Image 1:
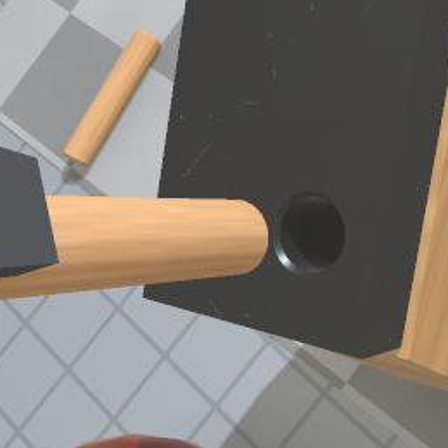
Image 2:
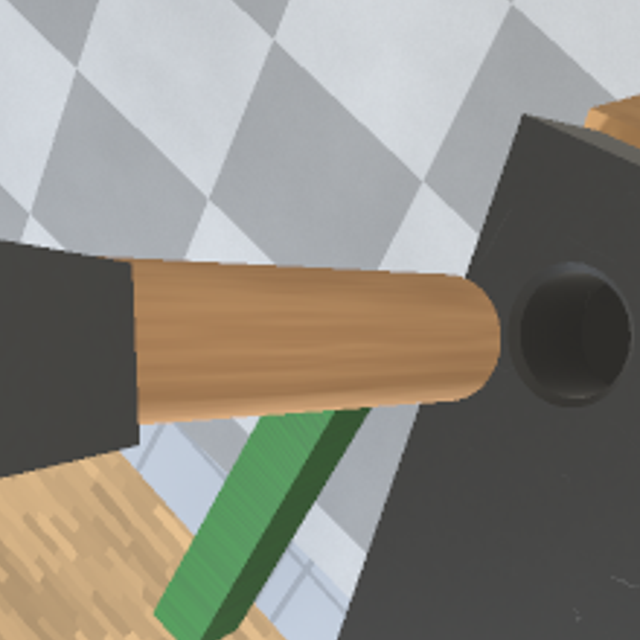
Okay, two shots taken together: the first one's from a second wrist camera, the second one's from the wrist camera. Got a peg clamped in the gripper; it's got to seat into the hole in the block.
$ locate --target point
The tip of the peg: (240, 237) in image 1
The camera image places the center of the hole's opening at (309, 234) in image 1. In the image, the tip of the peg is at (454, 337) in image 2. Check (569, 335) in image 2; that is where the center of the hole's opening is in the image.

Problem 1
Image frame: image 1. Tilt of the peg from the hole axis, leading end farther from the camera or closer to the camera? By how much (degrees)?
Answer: 0 degrees
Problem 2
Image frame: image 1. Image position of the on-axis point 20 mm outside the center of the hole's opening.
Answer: (231, 237)
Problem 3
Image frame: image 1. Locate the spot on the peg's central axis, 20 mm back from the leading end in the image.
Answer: (138, 241)
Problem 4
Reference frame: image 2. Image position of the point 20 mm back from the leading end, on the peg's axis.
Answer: (281, 339)
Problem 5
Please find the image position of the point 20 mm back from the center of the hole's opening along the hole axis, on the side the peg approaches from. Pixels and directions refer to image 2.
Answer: (438, 337)
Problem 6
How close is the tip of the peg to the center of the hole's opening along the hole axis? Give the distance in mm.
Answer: 17.8 mm
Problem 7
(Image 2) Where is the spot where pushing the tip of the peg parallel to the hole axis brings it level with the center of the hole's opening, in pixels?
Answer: (569, 335)
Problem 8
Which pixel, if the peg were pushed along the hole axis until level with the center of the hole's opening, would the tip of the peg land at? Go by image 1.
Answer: (309, 234)
